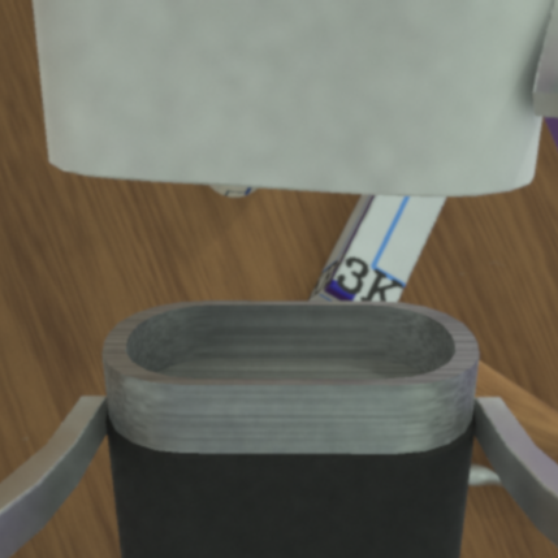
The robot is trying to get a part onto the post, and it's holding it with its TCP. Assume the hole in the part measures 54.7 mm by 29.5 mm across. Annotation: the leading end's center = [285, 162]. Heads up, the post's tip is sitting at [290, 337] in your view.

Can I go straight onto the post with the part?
No. Twist the part 13° anticlockwise, as seen from its rear end. Move the part 1 mm to the right and 7 mm away from the viewer. Then slide it straight on.
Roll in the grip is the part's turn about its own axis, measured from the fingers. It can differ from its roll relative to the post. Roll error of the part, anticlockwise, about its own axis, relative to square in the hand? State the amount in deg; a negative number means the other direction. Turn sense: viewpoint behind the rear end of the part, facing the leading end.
14
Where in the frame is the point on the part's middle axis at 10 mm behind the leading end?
[286, 75]
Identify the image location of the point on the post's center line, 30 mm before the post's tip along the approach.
[290, 127]
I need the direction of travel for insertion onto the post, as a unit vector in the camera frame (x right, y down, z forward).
[0.00, 0.92, 0.39]
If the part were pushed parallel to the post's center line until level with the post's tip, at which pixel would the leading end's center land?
[285, 360]
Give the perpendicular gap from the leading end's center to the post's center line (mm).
7 mm
